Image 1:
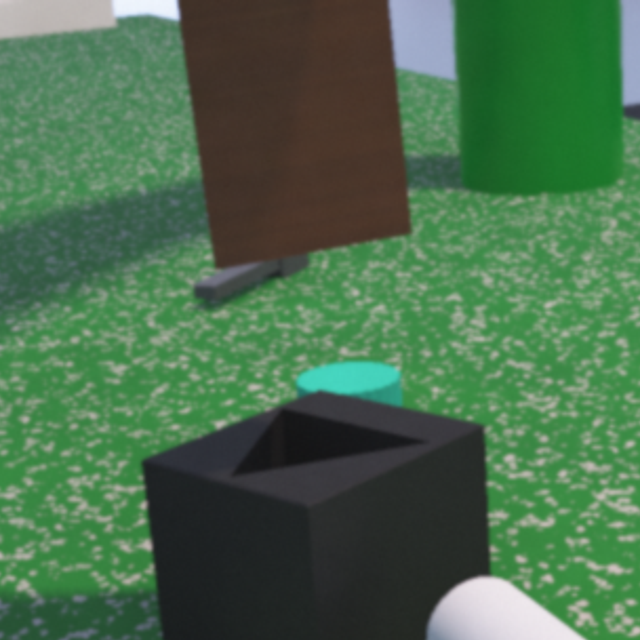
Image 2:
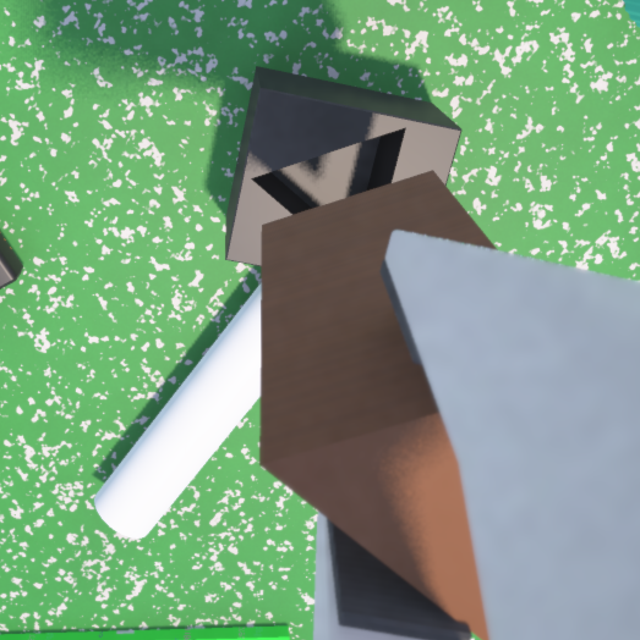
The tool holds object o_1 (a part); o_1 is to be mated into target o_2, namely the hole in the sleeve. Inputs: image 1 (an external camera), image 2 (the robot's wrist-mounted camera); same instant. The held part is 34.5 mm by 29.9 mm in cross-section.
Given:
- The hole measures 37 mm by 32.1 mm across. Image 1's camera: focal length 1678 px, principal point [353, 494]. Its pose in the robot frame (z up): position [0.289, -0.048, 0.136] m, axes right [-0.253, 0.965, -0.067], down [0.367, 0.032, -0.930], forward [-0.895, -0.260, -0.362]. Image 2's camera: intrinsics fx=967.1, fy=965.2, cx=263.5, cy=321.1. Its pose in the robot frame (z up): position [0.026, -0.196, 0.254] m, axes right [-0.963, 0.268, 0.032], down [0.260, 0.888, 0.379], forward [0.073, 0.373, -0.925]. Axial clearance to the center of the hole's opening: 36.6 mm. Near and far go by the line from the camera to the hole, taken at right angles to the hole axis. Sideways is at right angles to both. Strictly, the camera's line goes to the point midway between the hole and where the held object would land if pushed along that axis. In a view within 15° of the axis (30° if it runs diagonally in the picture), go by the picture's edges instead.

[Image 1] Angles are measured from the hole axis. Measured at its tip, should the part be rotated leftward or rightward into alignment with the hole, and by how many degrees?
Leftward, 2.5°
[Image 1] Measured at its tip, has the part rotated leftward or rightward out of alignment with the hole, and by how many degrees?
Rightward, 2.5°
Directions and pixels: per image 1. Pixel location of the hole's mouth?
[314, 441]
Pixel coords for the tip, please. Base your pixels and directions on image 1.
[298, 240]
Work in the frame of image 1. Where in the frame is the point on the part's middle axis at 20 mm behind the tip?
[283, 123]
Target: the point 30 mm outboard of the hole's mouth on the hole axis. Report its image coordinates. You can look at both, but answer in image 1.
[301, 278]
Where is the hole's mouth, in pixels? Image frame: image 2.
[341, 196]
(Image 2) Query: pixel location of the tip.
[360, 244]
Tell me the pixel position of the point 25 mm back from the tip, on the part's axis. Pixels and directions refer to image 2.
[374, 284]
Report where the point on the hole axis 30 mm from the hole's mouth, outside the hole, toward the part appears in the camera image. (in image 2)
[356, 234]
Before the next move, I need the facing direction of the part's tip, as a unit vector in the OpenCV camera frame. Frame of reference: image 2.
[0.00, -0.35, 0.94]
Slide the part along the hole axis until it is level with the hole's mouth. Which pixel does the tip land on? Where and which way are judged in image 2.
[341, 196]
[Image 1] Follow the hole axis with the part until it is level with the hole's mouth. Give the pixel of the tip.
[314, 441]
